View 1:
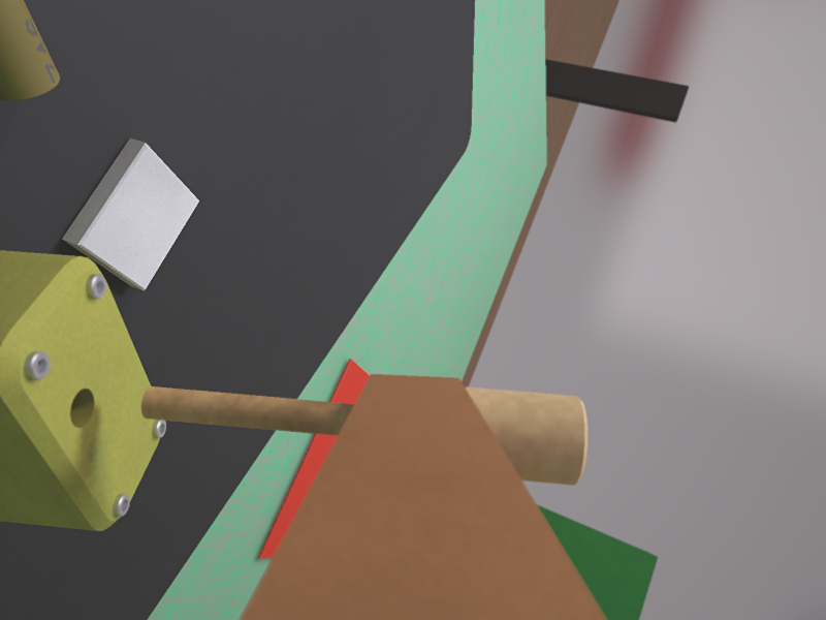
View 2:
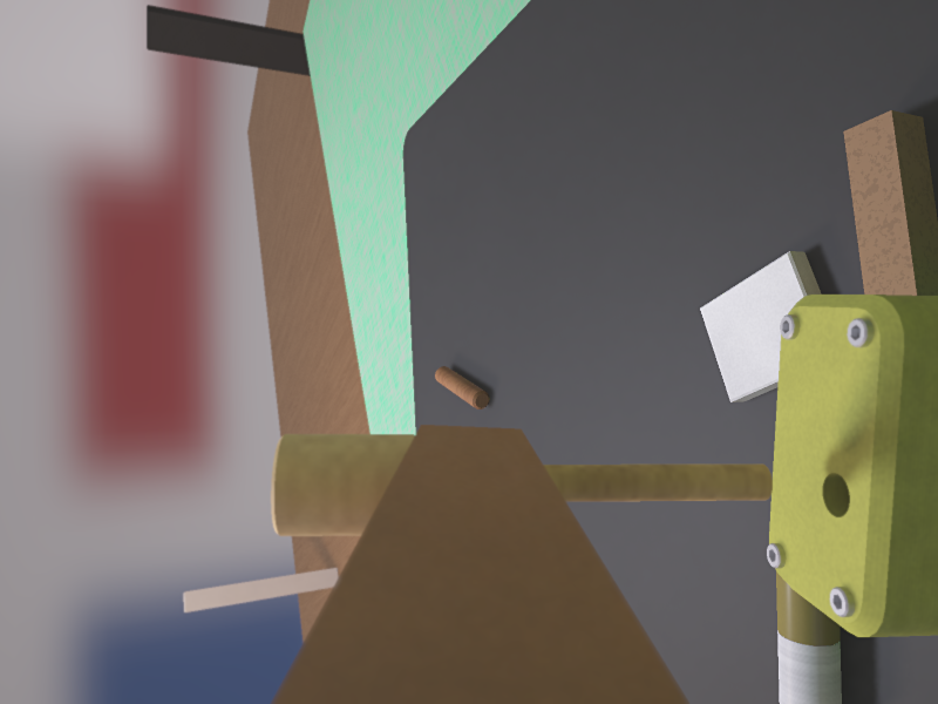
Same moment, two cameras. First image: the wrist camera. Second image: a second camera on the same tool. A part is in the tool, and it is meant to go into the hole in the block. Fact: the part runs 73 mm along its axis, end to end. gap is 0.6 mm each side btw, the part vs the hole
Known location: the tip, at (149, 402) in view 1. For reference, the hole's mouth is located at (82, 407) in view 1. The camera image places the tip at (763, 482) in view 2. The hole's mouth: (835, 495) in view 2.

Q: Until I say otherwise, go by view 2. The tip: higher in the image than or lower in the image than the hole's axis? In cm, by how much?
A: 0.20 cm higher
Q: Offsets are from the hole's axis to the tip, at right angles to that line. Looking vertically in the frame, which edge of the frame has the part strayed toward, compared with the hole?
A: The top edge
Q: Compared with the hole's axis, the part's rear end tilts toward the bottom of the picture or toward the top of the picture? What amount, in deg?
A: 0°
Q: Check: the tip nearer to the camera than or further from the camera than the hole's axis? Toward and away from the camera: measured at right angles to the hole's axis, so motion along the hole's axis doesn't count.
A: Further
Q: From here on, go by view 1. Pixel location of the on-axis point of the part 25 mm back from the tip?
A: (292, 415)
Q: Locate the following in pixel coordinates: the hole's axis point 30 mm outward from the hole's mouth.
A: (258, 423)
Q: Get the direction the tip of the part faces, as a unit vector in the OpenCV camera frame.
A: [-1.00, -0.08, 0.05]
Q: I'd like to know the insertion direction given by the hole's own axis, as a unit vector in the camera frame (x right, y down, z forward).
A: [-1.00, -0.08, 0.05]
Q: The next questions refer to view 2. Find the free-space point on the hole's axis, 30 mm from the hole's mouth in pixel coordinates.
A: (643, 496)
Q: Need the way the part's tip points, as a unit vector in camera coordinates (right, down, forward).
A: [1.00, 0.01, 0.09]
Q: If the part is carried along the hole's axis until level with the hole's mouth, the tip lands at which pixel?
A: (823, 481)
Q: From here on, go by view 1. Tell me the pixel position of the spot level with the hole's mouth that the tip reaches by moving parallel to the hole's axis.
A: (94, 397)
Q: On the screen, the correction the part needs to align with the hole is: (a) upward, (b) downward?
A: (b) downward
